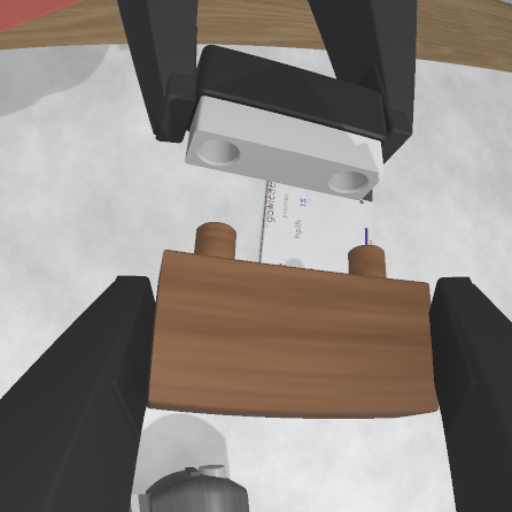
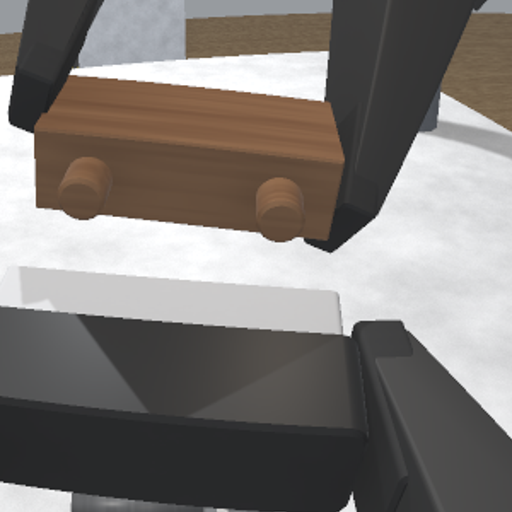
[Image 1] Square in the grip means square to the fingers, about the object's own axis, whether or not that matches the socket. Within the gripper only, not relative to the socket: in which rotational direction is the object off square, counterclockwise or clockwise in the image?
Clockwise
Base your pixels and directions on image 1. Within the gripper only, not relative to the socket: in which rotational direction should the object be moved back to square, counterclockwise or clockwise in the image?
Counterclockwise
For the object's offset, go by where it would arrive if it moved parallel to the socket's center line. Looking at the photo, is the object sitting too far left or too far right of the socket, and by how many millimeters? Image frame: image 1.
Too far right, 2.0 mm
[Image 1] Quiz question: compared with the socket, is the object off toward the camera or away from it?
Toward it
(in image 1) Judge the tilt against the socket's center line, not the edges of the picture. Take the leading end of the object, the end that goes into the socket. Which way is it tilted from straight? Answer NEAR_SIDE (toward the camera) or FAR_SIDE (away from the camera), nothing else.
NEAR_SIDE
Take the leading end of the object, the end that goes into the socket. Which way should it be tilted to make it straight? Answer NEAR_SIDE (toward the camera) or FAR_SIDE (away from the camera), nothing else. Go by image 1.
FAR_SIDE
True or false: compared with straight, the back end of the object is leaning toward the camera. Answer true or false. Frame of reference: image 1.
false
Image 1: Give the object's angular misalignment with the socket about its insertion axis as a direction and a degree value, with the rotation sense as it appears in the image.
anticlockwise 3 deg
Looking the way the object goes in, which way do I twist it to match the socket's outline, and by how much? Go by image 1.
Clockwise, 3°
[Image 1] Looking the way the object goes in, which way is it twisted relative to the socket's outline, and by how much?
Counterclockwise, 3°
